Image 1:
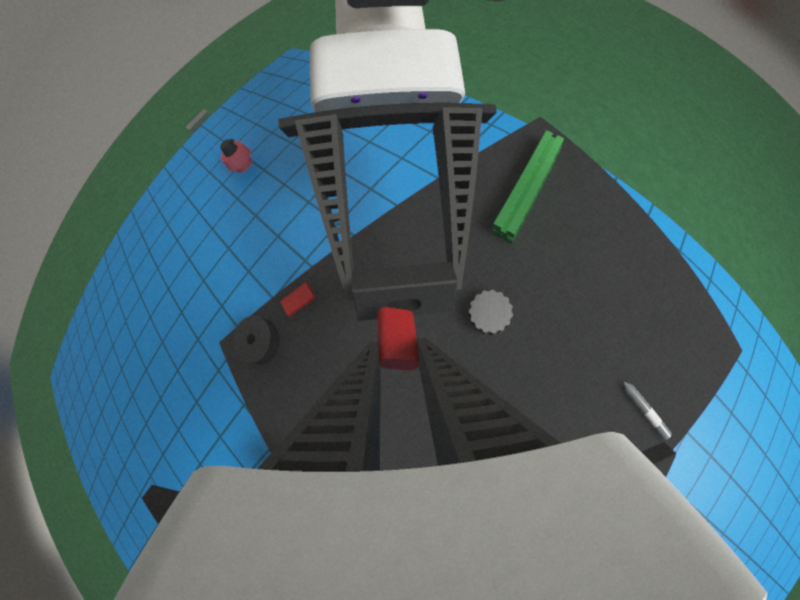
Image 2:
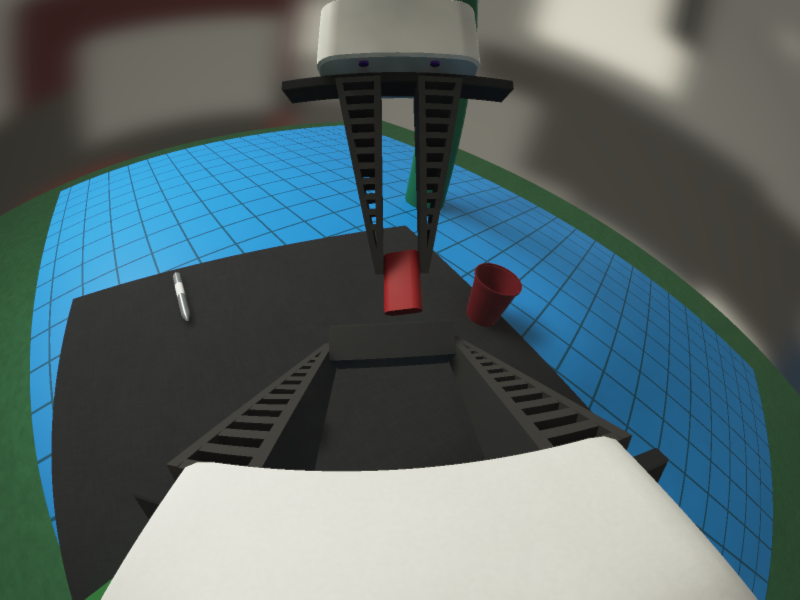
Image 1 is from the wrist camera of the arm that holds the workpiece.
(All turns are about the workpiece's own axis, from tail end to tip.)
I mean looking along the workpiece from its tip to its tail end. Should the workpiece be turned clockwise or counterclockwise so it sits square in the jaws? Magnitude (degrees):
Clockwise, 18°
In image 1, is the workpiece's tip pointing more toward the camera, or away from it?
Away
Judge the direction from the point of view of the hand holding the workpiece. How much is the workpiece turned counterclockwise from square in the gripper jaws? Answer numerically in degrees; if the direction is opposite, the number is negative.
-18
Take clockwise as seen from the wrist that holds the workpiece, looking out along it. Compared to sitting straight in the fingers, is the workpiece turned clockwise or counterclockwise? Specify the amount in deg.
Clockwise, 18°
